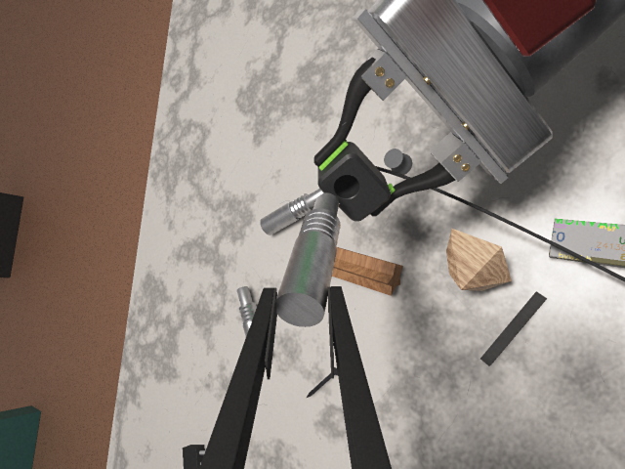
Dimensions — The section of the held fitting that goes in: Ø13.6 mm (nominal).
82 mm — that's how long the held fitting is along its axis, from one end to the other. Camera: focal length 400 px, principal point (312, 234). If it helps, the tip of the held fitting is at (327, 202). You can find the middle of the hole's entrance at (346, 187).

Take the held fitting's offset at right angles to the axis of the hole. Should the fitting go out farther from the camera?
No
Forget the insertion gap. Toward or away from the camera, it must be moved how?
Toward the camera
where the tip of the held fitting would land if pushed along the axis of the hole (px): (327, 197)
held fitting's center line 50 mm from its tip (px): (312, 260)
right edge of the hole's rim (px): (359, 185)
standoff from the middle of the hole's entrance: 6.5 mm
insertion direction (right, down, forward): [0.00, -0.52, 0.85]
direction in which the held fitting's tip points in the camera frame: [0.17, -0.62, 0.77]
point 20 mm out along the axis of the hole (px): (349, 202)
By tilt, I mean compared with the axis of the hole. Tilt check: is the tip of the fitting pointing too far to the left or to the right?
right
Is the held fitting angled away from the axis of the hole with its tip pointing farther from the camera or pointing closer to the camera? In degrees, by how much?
closer, 6 degrees
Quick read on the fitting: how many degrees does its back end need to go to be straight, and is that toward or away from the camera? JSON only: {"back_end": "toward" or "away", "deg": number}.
{"back_end": "toward", "deg": 6}
